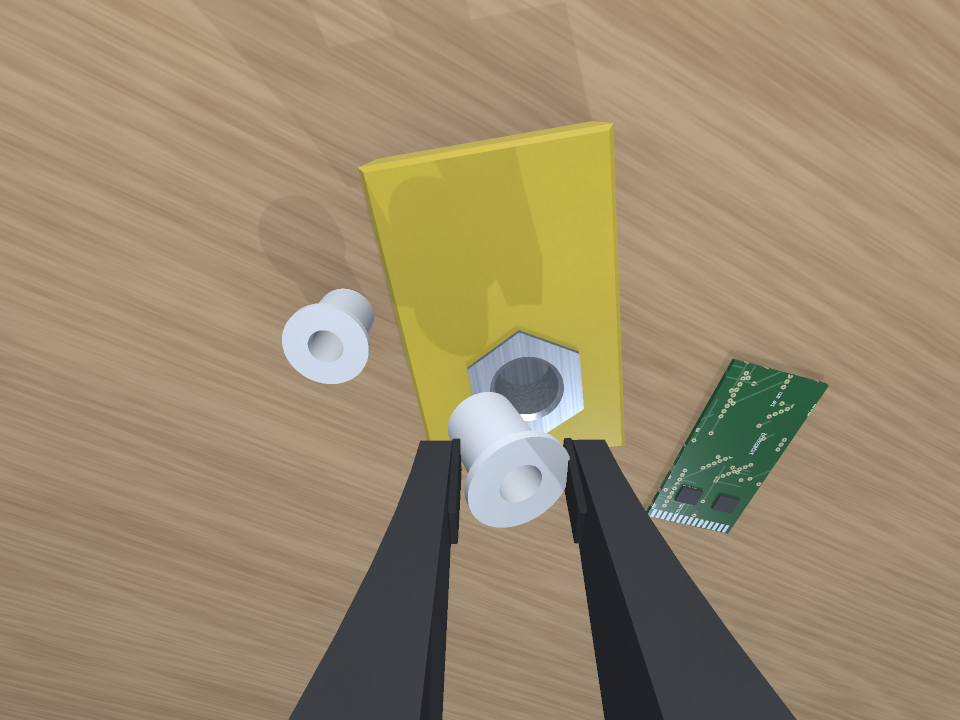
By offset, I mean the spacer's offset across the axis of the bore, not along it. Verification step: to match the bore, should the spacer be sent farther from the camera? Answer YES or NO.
YES
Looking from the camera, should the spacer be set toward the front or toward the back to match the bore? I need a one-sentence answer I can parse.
It should be set toward the back.
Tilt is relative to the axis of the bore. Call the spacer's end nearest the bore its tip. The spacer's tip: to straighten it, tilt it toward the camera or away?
Away, by 3°.
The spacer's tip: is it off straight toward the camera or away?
Toward, by 3°.
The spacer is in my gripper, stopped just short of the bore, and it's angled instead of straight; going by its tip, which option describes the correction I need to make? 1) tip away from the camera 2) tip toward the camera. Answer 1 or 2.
1
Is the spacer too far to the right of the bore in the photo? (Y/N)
N
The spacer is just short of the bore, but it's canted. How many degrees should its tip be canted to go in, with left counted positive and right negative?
-20°
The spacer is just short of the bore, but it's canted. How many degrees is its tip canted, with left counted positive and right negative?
+20°
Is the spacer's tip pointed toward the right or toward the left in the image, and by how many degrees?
Toward the left, 20°
